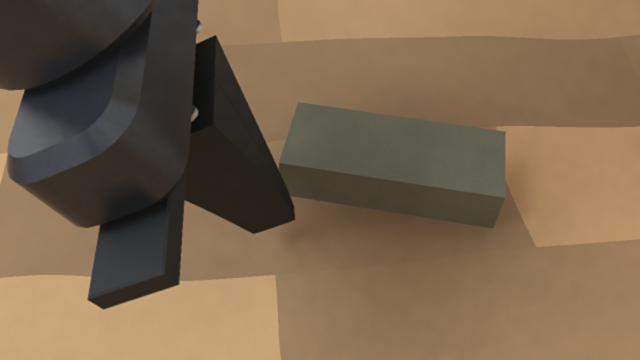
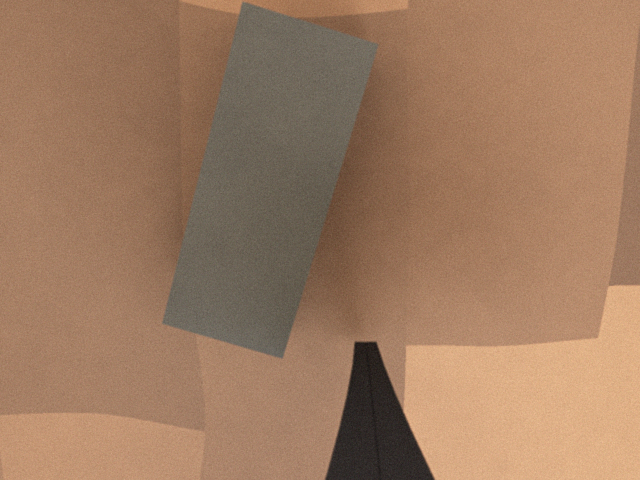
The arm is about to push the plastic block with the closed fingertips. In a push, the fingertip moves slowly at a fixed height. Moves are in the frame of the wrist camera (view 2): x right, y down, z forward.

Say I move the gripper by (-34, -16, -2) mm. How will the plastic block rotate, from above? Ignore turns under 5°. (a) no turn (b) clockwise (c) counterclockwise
b

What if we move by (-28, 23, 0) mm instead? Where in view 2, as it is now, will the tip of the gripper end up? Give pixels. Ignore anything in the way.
(262, 444)

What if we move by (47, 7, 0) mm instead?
(535, 383)
